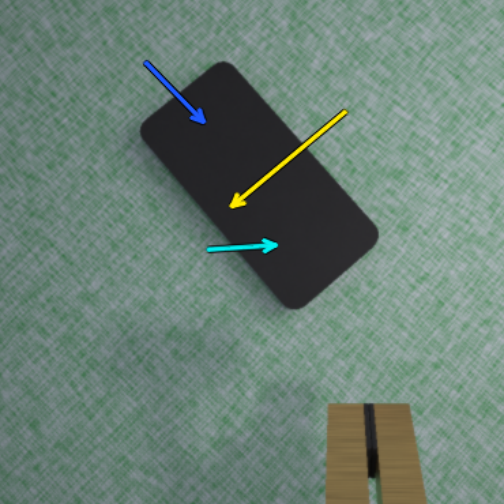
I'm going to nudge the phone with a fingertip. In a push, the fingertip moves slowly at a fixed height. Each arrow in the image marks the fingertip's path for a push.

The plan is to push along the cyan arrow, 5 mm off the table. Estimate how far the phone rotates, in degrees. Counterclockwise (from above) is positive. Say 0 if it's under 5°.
21
